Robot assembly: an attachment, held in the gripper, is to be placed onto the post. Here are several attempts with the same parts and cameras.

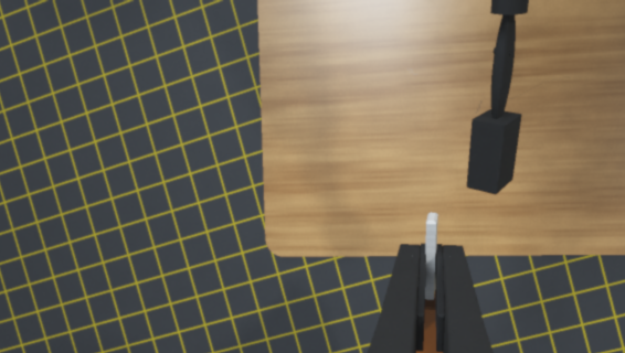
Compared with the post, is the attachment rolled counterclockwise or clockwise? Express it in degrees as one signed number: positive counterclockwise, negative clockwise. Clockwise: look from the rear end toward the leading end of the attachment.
-24

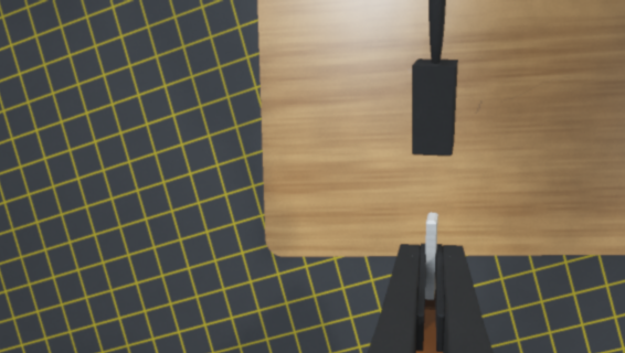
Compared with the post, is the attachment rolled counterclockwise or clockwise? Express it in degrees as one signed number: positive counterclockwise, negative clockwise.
0

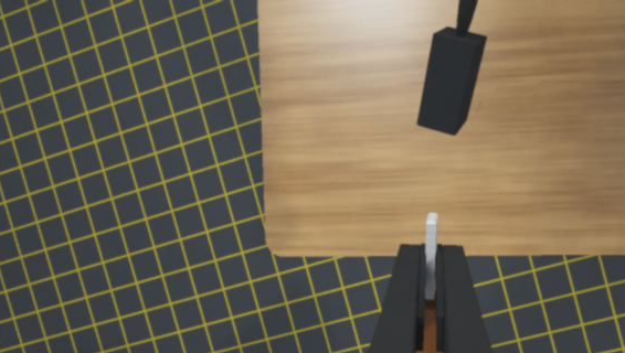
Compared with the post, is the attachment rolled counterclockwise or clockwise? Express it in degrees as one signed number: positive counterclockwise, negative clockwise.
-10

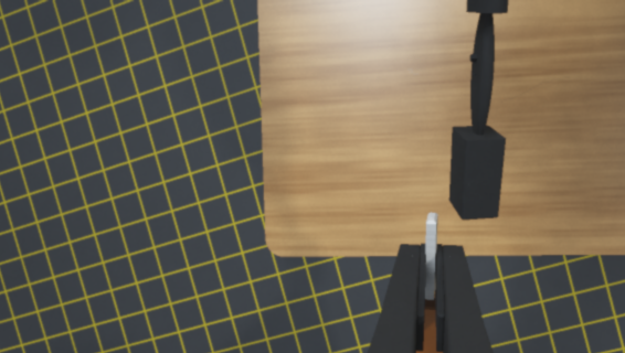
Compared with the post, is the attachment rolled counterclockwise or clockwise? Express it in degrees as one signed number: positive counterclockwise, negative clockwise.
16

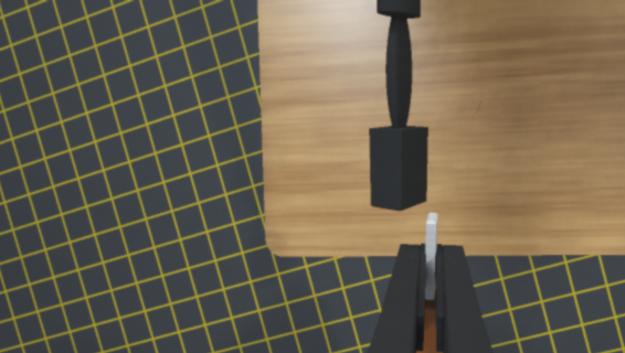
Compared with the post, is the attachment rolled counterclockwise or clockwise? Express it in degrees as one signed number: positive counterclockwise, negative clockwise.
-26
